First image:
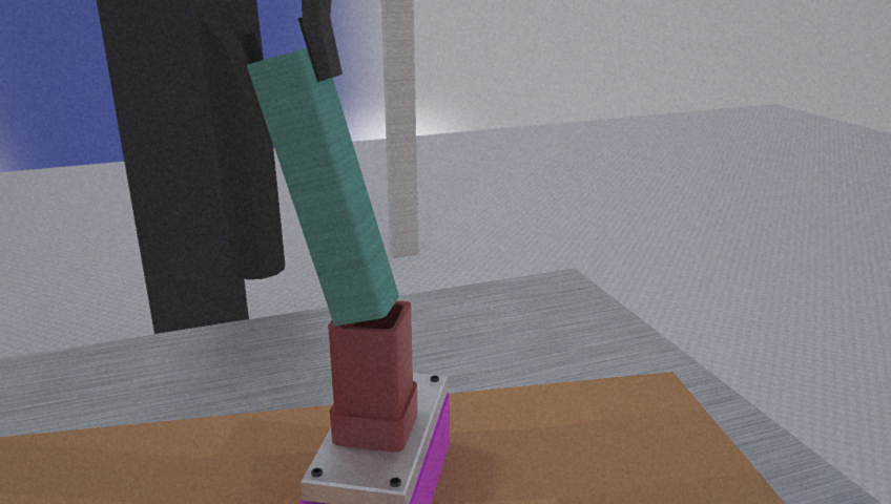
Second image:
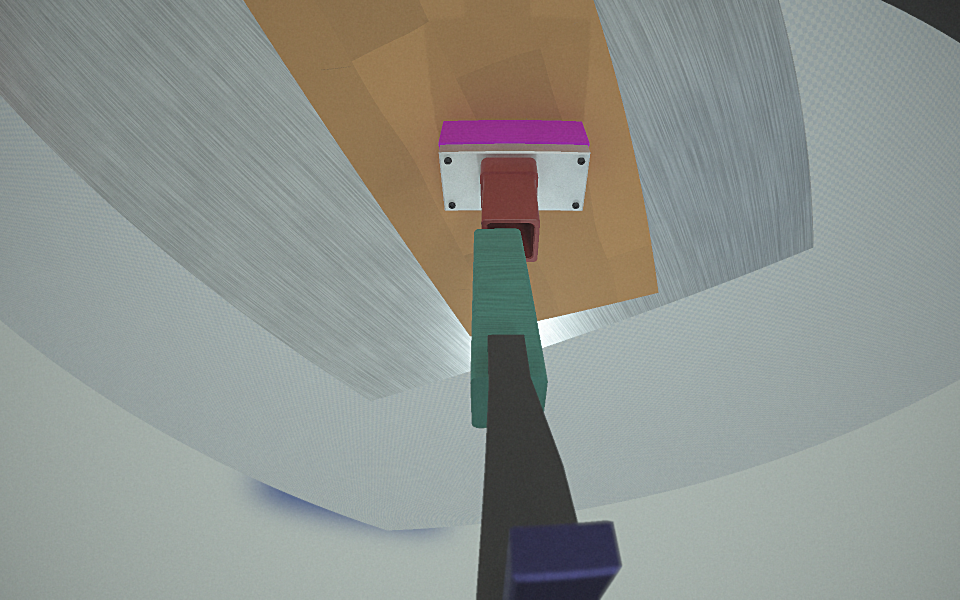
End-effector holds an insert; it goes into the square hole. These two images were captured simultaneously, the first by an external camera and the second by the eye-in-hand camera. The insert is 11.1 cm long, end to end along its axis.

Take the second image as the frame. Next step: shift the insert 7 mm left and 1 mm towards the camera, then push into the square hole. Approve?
Not yet. That move goes the wrong way. Swing the insert's rear end 2° left and 15° away from the camera, pivoting on its tip. Shift the insert 7 mm right and 1 mm towards the camera. Then slide it straight in.
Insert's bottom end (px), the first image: (367,309)
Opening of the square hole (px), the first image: (370,313)
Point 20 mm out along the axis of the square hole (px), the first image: (368,272)
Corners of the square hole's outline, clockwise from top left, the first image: (352,299), (404,303), (390,329), (334,324)
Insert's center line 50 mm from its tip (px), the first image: (332,201)
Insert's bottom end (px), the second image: (497,249)
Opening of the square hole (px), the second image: (510,241)
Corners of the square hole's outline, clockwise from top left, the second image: (486,224), (534,224), (532,258), (487,258)
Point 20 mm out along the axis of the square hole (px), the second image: (511,267)
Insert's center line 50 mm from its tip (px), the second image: (501,301)
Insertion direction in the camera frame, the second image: [0.03, -0.75, 0.66]
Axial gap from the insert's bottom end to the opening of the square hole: 5 mm
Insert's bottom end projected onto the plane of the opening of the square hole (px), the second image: (497,242)
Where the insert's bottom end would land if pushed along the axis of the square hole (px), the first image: (367,321)
